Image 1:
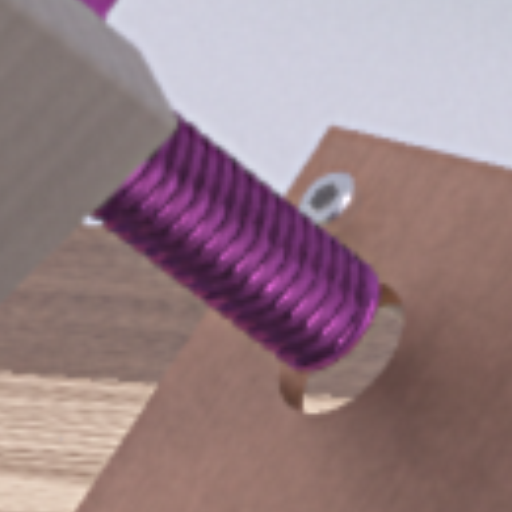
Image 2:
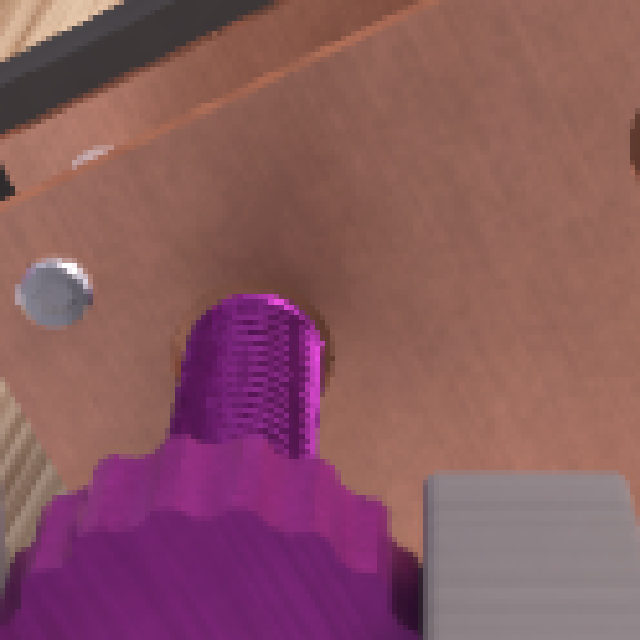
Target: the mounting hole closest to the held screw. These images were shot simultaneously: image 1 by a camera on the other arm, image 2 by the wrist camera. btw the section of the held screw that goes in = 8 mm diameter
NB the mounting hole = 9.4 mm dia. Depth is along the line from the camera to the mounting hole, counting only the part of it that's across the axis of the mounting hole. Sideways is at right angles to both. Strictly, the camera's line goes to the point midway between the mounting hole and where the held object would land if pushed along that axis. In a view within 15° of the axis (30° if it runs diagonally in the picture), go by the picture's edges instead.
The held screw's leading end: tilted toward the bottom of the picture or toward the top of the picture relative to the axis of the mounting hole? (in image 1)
Up
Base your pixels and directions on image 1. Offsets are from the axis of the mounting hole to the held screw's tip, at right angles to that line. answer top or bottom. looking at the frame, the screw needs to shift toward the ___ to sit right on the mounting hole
bottom
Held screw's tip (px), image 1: (331, 318)
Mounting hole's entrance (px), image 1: (340, 347)
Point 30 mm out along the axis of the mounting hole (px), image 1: (18, 59)
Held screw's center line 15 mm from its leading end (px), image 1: (166, 189)
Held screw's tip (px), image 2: (254, 353)
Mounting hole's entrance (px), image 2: (253, 356)
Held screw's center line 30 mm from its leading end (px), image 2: (217, 631)
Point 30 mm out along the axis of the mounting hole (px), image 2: (205, 596)
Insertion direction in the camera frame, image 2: [0.00, -0.30, 0.95]
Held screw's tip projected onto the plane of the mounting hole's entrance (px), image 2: (257, 339)
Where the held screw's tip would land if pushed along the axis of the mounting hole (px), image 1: (354, 338)
